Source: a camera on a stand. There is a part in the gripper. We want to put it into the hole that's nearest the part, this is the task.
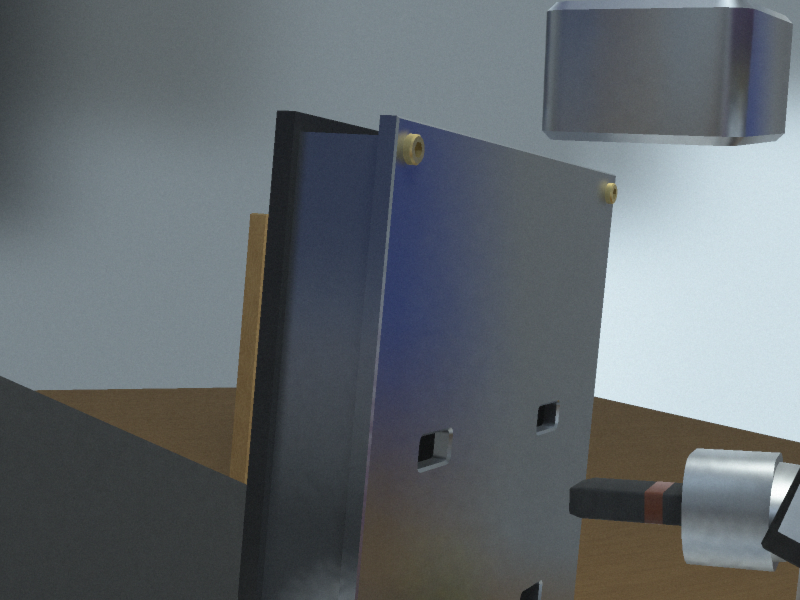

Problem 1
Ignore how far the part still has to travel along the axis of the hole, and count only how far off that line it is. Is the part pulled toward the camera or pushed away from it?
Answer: pushed
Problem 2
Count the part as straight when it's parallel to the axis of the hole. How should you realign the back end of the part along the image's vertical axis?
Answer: Tilt it down
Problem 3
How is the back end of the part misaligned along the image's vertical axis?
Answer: Tilted up
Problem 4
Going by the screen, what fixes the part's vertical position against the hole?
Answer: Bring it higher
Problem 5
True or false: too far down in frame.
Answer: True
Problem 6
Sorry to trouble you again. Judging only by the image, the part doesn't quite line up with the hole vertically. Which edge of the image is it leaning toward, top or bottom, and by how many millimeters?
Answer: Bottom, 4.0 mm
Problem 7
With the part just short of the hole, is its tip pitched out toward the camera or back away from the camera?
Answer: Out toward the camera
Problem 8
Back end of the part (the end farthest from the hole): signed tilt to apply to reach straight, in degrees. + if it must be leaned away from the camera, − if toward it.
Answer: -4°
